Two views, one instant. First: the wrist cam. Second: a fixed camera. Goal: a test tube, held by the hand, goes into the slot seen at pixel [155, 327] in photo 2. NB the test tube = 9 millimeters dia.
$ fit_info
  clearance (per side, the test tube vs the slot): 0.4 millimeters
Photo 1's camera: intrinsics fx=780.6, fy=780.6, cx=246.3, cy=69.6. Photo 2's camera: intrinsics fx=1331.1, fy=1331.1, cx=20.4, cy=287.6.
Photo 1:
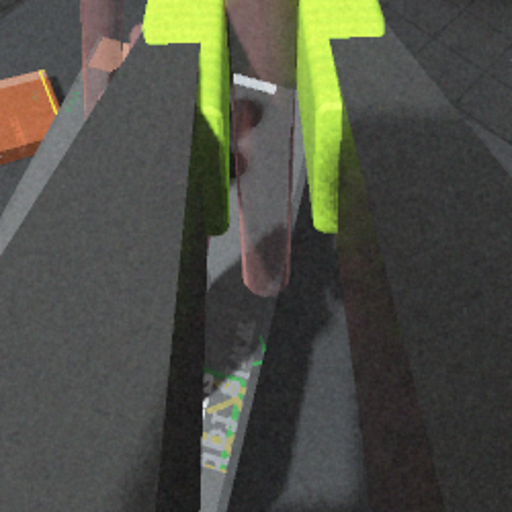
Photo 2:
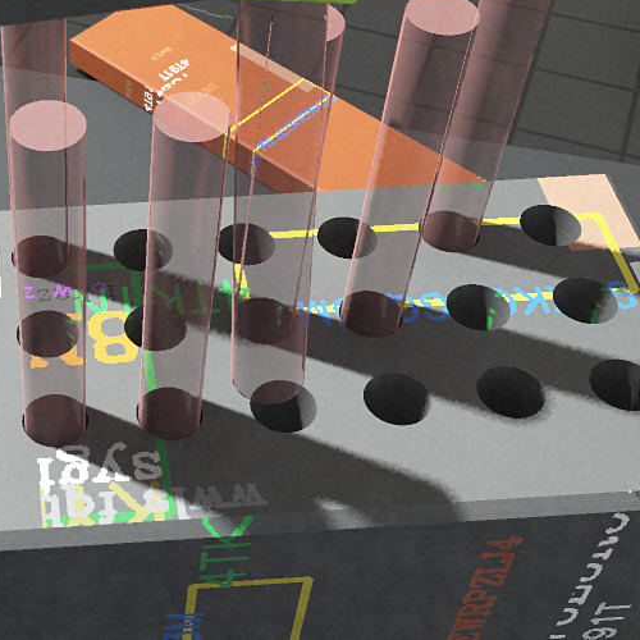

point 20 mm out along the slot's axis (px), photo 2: [161, 235]
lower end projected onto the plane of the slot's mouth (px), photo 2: [248, 498]
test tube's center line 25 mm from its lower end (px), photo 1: [265, 208]

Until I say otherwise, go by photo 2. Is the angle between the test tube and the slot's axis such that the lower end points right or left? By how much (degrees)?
4° right

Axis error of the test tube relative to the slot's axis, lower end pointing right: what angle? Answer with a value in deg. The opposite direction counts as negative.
4

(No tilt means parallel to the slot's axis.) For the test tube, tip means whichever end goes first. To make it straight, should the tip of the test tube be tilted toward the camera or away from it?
The tip should be tilted 8° away from the camera.
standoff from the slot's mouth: 26 mm
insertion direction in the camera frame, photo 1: [-0.13, 0.66, 0.74]
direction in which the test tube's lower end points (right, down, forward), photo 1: [0.03, 0.66, 0.75]
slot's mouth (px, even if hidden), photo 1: [91, 326]

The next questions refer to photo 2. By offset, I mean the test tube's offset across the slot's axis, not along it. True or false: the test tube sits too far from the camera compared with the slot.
False
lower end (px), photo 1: [266, 276]
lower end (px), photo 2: [267, 381]
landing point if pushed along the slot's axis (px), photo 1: [248, 331]

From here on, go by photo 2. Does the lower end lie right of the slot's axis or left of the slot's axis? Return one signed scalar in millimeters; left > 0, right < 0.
-16
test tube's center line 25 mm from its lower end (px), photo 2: [274, 217]

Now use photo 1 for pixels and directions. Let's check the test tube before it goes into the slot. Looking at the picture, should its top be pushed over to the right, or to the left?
Right

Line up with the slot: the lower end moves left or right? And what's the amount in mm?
33 mm left

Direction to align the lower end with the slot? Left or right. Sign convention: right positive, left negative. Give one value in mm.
-33
